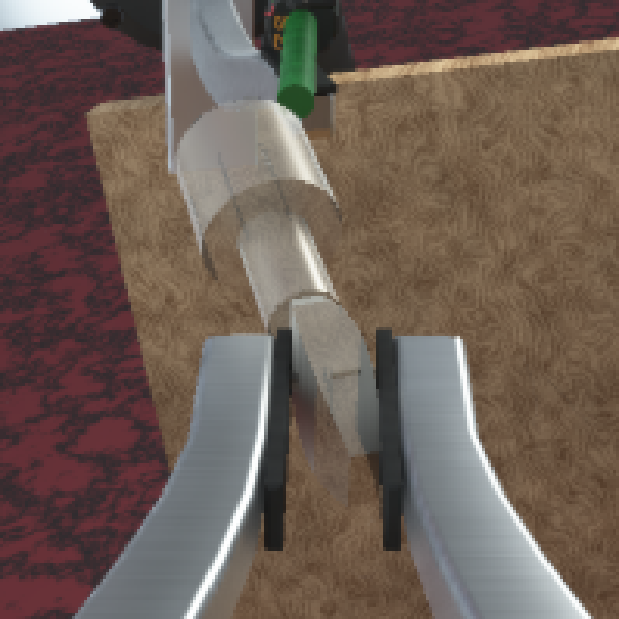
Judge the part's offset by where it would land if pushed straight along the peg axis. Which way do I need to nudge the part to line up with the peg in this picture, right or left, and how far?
Right, 6 mm

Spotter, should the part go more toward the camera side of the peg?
No

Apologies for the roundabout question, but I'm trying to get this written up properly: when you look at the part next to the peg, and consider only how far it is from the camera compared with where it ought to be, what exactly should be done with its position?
Move it farther from the camera

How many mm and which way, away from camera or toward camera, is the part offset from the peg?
1 mm toward the camera.

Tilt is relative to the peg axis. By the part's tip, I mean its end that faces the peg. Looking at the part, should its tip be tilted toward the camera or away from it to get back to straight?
away

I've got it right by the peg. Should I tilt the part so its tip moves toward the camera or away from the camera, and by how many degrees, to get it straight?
Tip away from the camera, 11°

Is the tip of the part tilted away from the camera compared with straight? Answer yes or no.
no

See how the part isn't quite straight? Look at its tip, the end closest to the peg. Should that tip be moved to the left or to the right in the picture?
Right

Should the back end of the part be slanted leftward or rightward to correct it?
It should be slanted leftward.
